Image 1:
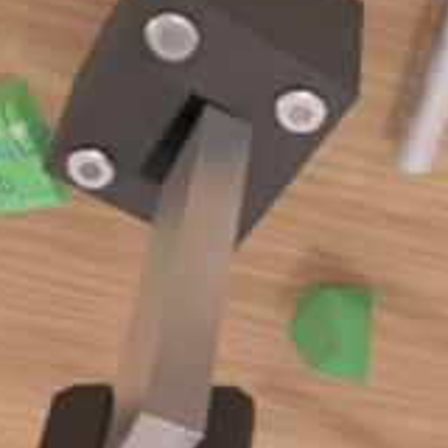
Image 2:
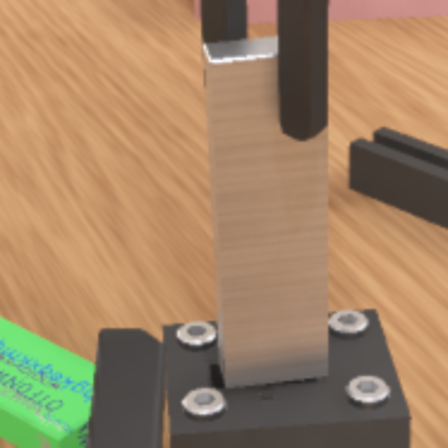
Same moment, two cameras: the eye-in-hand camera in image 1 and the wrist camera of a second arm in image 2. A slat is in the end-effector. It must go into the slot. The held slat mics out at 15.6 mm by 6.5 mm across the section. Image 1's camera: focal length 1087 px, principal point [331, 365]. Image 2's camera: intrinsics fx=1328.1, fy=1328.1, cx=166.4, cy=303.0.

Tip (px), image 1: [206, 157]
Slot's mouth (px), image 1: [186, 149]
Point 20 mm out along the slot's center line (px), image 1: [164, 247]
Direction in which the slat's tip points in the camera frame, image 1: [0.05, -0.74, 0.68]
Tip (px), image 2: [273, 371]
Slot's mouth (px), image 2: [262, 370]
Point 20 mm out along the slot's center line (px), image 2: [259, 258]
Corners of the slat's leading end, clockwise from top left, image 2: [219, 365], [319, 353], [328, 377], [226, 389]
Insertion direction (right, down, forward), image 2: [0.06, 0.85, 0.53]
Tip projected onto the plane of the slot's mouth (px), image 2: [273, 378]
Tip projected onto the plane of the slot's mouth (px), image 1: [207, 150]
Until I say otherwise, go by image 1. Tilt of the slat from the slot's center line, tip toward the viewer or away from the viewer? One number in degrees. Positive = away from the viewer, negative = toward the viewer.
0
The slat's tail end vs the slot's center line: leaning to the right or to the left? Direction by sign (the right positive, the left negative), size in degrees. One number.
0
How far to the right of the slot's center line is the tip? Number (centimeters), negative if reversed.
+0.28
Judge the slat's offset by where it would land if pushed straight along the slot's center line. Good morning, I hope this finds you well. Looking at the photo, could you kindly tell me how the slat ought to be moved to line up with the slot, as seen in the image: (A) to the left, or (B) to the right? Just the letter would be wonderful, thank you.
A
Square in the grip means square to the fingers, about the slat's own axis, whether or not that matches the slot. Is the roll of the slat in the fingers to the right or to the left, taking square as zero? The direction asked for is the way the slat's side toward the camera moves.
Right
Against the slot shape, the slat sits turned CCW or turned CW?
CCW
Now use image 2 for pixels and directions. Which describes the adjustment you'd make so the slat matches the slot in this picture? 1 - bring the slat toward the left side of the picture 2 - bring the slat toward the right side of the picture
1
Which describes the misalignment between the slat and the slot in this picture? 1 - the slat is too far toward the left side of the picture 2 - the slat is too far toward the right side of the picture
2
